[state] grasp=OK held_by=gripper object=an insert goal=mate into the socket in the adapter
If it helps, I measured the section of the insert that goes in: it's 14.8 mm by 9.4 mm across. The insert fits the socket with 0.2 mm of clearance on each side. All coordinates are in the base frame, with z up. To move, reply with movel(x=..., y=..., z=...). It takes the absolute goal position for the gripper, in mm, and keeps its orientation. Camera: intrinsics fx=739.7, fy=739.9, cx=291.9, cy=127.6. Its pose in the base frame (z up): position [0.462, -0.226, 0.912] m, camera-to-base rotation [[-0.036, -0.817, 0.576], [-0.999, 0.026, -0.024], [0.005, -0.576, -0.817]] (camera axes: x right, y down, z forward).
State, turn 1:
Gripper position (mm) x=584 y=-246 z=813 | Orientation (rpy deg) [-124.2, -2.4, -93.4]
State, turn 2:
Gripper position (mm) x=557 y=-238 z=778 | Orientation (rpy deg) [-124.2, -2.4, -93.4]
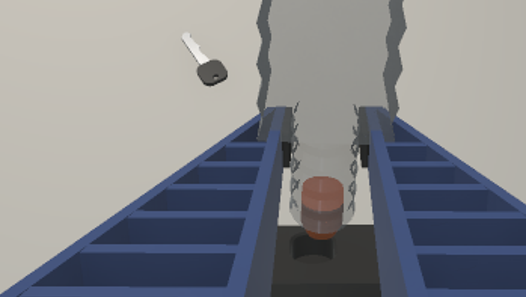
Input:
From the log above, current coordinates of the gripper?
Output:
x=557 y=-238 z=778

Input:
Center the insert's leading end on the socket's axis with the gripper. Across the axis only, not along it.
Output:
movel(x=556, y=-236, z=778)

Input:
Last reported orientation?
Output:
[-124.2, -2.4, -93.4]
